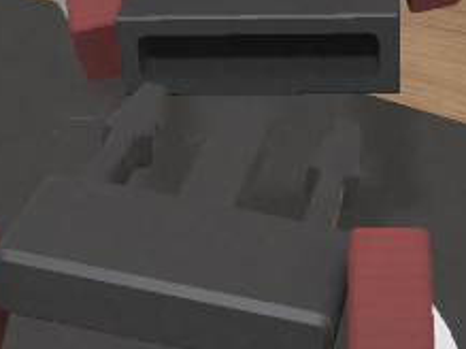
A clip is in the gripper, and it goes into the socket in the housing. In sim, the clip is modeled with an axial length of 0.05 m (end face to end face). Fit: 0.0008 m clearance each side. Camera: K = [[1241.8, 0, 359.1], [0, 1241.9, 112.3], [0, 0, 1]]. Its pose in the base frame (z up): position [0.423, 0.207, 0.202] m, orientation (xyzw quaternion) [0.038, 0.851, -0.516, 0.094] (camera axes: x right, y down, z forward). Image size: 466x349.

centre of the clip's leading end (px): (250, 120)
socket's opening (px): (258, 56)
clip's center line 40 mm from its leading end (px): (179, 270)
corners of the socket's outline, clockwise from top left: (135, 35), (379, 32), (380, 77), (141, 79)
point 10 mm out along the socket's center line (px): (251, 84)
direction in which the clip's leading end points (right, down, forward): [0.14, -0.45, 0.88]
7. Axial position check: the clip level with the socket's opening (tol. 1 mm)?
no
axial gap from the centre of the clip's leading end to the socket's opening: 14.0 mm
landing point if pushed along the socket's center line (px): (259, 80)
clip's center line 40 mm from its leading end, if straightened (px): (213, 274)
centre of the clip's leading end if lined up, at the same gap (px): (248, 96)
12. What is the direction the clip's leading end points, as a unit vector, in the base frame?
[-0.10, -0.99, -0.03]
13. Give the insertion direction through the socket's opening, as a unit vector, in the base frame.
[0.00, -1.00, -0.01]
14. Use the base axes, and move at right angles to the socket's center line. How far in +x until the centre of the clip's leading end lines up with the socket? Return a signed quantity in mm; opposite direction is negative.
-0.8
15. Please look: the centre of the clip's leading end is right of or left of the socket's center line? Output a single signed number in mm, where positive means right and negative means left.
1.1
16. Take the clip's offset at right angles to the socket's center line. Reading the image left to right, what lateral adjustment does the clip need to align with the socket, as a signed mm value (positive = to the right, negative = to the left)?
-1.1 mm
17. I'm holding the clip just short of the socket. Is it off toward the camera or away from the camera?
It's off away from the camera.
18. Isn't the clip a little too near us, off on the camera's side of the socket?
No
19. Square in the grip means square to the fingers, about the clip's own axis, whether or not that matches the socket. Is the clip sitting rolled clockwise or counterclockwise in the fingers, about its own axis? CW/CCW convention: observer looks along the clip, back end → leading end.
clockwise
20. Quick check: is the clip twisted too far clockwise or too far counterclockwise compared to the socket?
clockwise
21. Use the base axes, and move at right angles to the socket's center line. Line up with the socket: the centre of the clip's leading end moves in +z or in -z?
+z
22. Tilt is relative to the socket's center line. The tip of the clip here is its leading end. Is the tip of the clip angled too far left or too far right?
Too far right
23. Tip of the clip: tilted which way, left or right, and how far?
6° to the right
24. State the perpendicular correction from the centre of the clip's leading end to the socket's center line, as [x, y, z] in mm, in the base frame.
[-0.8, 0.0, 4.1]
